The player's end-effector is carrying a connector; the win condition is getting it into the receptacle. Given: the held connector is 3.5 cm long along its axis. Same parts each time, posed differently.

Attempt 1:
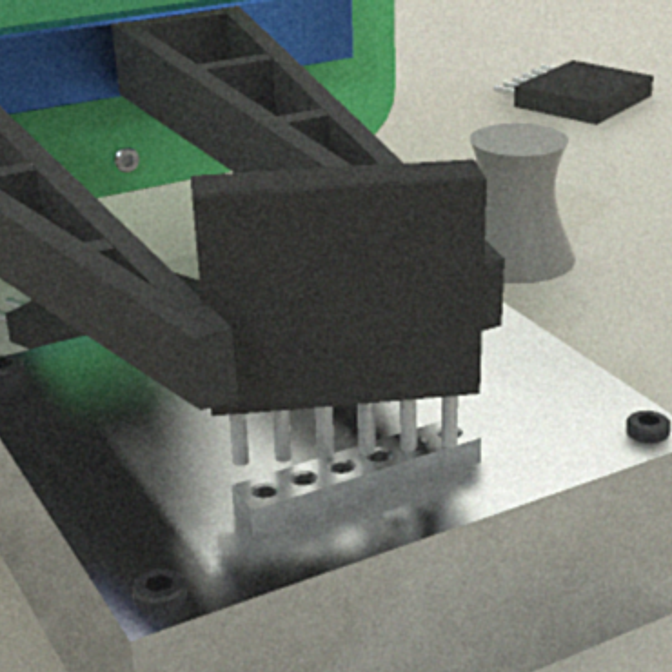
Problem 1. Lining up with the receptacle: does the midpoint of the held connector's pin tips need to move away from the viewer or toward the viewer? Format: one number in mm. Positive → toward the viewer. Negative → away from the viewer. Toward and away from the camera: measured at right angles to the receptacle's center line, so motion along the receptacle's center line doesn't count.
1.6

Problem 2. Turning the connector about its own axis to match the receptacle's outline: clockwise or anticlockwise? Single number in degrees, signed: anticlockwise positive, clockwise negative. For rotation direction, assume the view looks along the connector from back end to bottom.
21

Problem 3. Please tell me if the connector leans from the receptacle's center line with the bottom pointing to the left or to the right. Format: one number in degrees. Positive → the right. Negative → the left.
0

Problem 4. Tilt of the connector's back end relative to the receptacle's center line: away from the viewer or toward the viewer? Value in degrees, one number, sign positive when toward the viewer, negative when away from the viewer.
0
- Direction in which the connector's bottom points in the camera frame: [0.00, 0.85, 0.52]

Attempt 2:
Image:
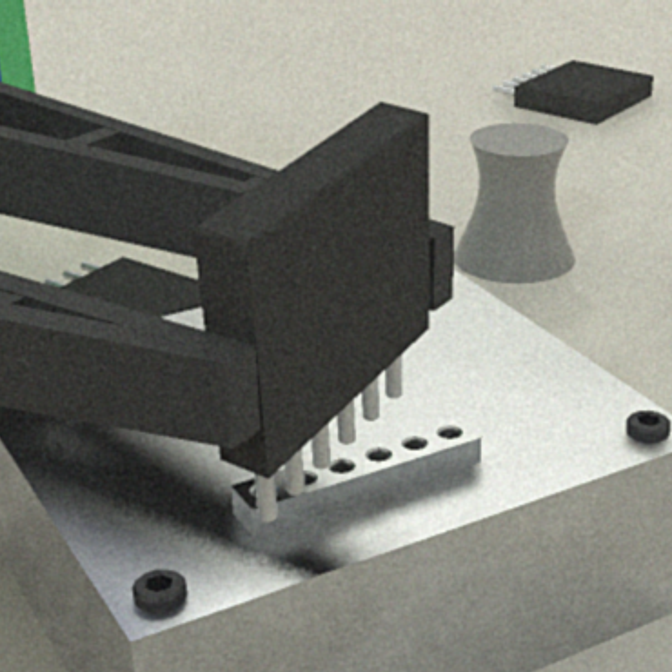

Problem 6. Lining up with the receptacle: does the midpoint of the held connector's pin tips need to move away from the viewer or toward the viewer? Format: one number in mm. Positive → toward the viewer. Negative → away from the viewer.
-8.8

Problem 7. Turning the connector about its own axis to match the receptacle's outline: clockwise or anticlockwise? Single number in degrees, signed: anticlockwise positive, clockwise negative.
-28

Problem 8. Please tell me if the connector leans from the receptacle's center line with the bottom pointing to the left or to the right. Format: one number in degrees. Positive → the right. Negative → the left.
1

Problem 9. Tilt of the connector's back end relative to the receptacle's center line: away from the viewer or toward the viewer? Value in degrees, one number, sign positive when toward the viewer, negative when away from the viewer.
7
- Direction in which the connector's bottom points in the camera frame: [0.01, 0.79, 0.61]

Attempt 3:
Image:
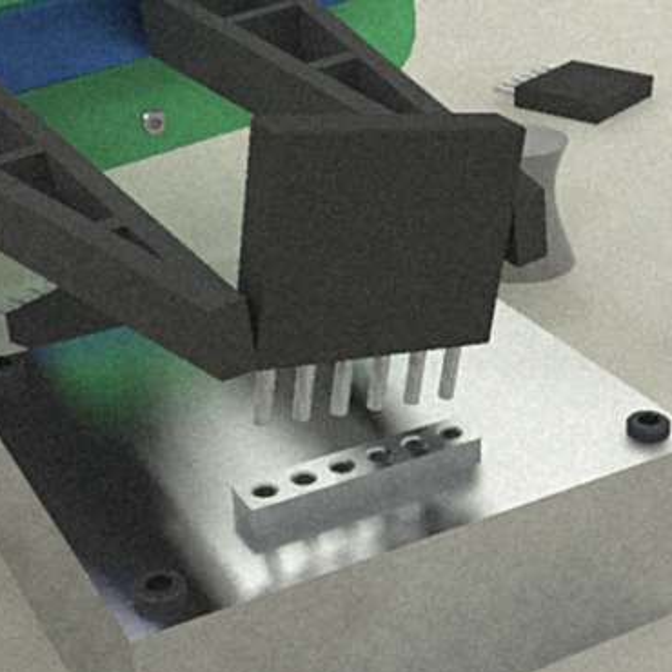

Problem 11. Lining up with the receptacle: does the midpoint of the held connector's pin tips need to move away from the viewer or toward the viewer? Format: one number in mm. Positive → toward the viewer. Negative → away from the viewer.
3.2

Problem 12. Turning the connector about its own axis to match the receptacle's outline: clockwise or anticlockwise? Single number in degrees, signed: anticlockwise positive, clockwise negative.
0

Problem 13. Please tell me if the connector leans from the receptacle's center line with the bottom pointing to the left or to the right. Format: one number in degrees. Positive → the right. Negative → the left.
-8

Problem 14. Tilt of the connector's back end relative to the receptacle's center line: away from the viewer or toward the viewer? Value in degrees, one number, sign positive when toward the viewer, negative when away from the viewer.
-4
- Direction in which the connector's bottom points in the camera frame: [-0.13, 0.88, 0.45]

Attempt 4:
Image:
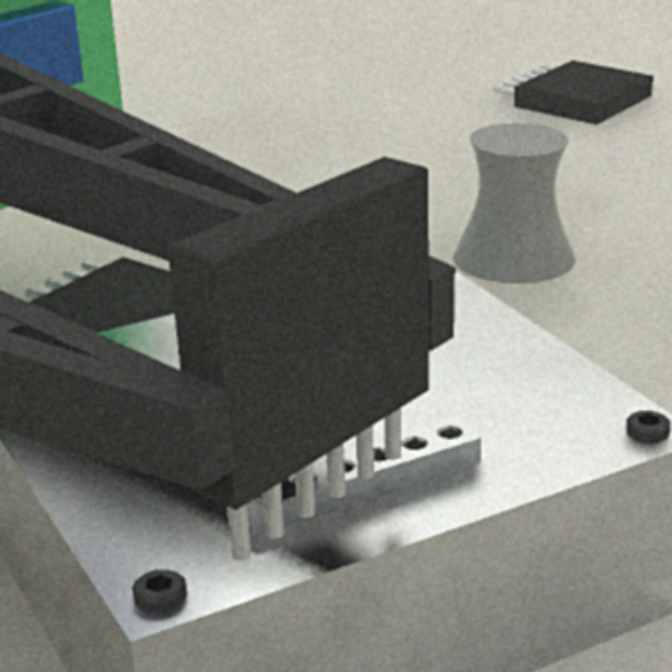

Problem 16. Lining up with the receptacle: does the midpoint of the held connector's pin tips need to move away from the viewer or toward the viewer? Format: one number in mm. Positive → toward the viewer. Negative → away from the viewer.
-12.5

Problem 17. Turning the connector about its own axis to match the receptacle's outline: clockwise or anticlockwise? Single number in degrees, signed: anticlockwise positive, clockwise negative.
-21

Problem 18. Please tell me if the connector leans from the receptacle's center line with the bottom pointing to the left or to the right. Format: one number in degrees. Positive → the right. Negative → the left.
0

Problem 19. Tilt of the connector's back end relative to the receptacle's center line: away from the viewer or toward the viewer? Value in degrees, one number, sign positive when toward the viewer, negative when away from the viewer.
-1
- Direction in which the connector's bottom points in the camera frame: [0.01, 0.86, 0.51]

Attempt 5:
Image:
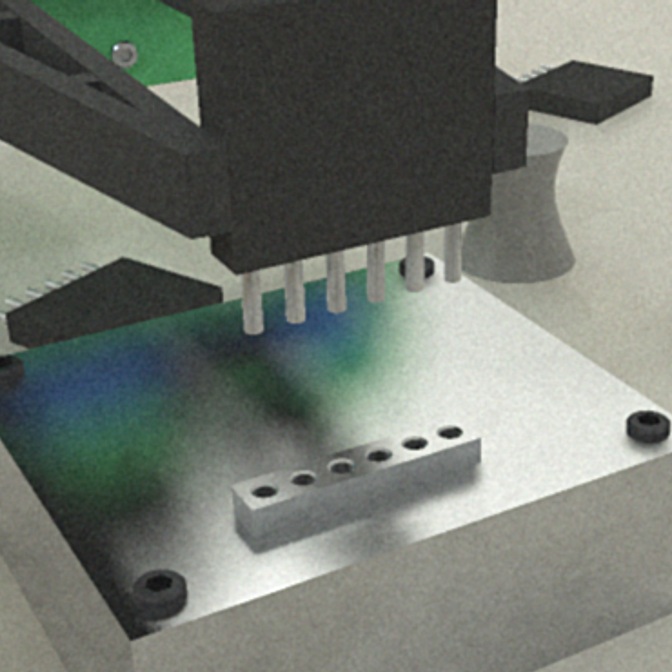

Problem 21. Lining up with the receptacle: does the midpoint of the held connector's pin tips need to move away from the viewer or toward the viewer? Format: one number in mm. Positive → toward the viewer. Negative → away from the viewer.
0.0

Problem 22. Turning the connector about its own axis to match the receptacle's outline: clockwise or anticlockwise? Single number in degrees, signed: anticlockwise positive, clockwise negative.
0

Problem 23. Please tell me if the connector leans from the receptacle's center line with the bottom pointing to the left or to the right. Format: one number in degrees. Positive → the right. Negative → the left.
0

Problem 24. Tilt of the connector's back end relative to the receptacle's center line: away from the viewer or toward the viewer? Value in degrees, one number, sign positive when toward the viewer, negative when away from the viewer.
0
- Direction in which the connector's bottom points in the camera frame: [0.00, 0.85, 0.52]

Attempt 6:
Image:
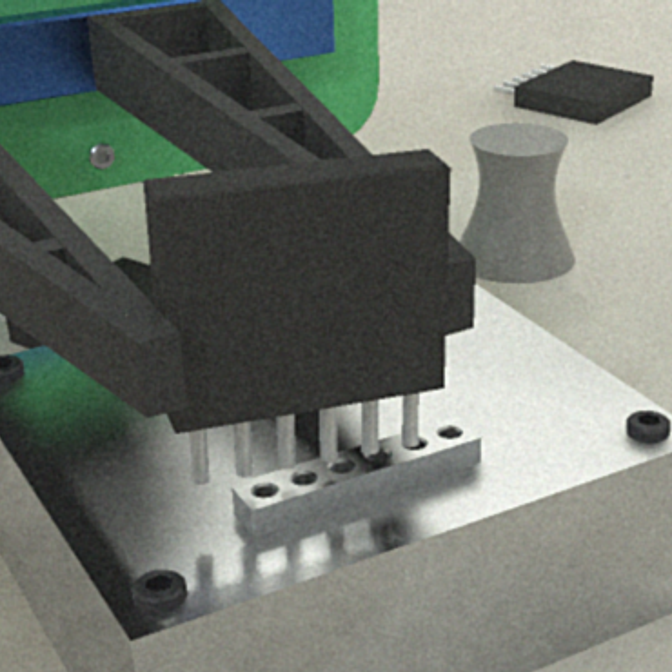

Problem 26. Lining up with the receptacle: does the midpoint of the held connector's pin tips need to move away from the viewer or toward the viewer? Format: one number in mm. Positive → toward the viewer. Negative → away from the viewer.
-3.7

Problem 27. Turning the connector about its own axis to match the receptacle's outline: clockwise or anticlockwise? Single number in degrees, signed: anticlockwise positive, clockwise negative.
10

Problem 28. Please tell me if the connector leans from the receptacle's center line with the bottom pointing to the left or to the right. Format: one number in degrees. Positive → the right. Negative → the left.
-1

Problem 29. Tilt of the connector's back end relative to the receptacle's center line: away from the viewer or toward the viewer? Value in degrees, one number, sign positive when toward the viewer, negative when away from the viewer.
-1
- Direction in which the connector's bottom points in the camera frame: [-0.01, 0.86, 0.50]

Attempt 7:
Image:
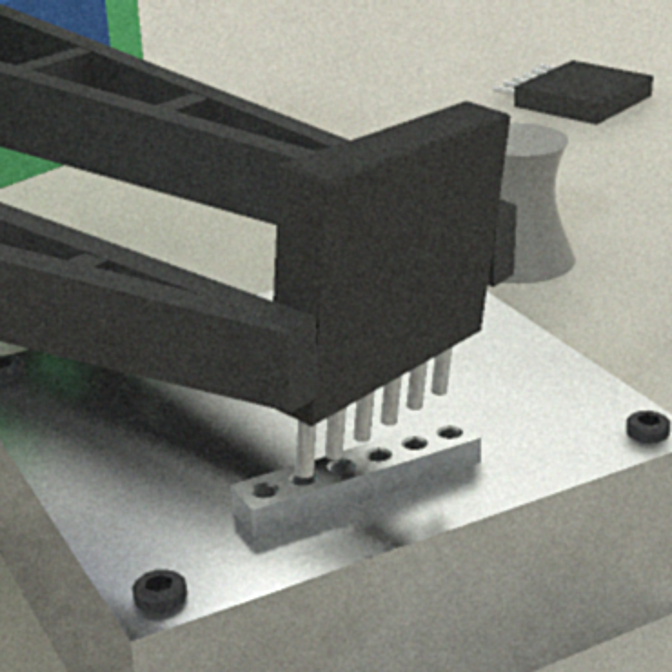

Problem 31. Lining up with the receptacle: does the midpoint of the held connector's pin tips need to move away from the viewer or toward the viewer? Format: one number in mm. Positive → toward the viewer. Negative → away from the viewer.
-3.7

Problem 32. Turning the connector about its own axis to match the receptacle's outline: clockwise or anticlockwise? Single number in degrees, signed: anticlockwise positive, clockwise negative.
-23

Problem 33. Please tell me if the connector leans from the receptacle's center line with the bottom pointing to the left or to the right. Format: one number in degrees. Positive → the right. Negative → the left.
-5

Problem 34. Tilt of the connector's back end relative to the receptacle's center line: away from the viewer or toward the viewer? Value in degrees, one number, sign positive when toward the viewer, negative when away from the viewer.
0
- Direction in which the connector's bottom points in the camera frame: [-0.10, 0.85, 0.52]
